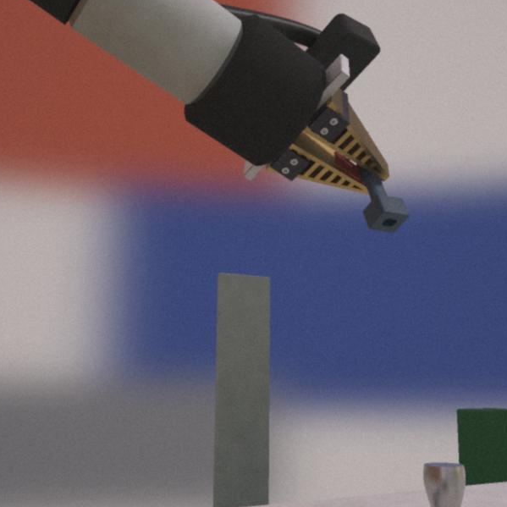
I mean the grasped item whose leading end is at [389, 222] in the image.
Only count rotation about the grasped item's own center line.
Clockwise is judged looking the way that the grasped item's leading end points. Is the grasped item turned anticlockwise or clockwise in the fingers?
Clockwise
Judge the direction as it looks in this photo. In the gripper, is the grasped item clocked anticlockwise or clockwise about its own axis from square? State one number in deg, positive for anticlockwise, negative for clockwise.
11.9
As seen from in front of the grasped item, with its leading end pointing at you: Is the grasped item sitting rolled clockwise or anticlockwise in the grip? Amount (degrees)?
Anticlockwise, 11.9 degrees
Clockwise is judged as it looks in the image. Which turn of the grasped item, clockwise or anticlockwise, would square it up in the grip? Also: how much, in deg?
Clockwise, 11.9 degrees
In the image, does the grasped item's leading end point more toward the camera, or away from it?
Toward
